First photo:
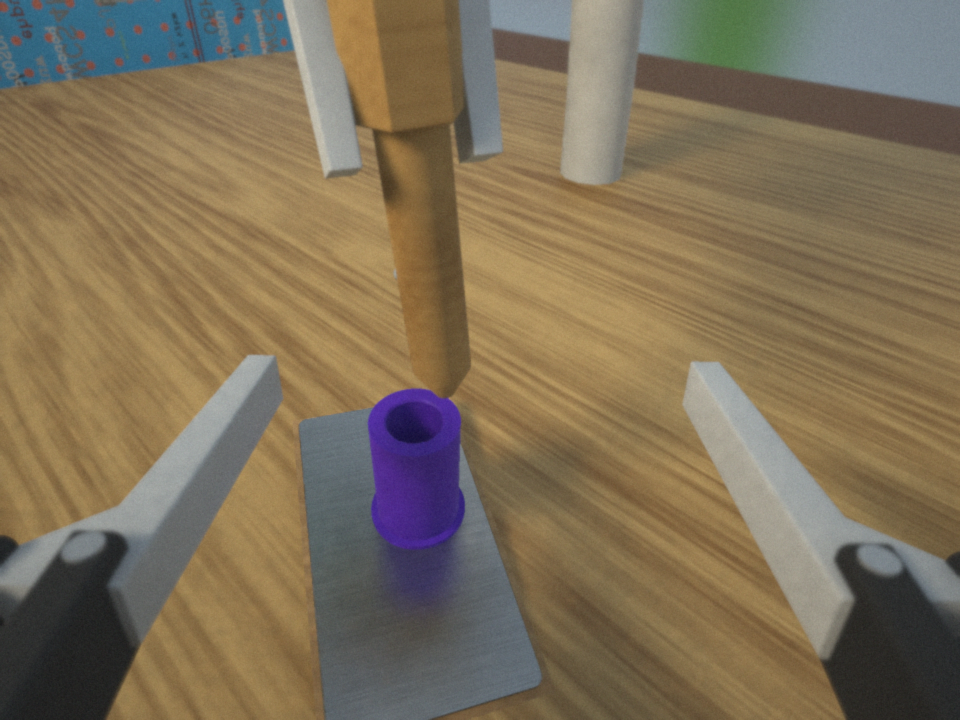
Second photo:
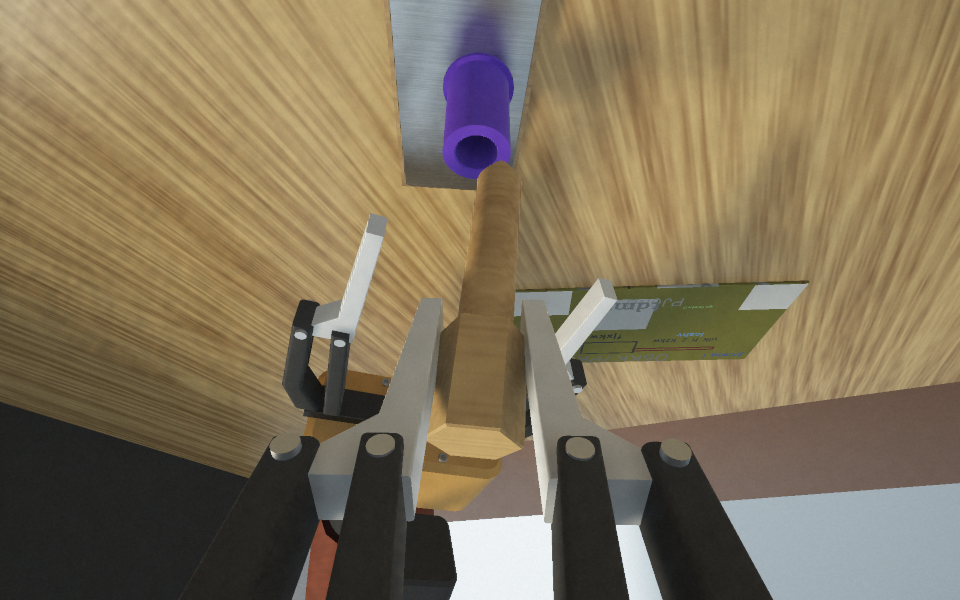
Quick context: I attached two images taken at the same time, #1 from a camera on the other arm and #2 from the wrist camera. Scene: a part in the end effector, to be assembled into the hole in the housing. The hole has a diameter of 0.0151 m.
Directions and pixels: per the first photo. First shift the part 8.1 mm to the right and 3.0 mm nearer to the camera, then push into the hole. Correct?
Not yet. That move goes the wrong way. Swing the part's back end 6° to the right and 4° nearer to the camera, pivoting on its tip. Move the part 8.1 mm to the left and 3.0 mm nearer to the camera. Then guide it straight in.
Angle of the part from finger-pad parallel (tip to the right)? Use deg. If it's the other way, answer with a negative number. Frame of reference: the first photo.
4
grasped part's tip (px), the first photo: (445, 392)
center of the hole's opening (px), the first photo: (414, 420)
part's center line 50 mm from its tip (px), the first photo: (422, 211)
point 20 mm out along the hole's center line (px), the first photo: (411, 363)
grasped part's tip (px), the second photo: (501, 166)
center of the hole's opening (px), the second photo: (476, 153)
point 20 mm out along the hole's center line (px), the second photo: (475, 194)
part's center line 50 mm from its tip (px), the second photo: (489, 277)
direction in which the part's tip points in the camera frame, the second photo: [0.09, -0.80, 0.59]
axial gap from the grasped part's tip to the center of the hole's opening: 7.0 mm
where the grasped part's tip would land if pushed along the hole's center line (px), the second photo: (500, 152)
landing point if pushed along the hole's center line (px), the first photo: (445, 411)
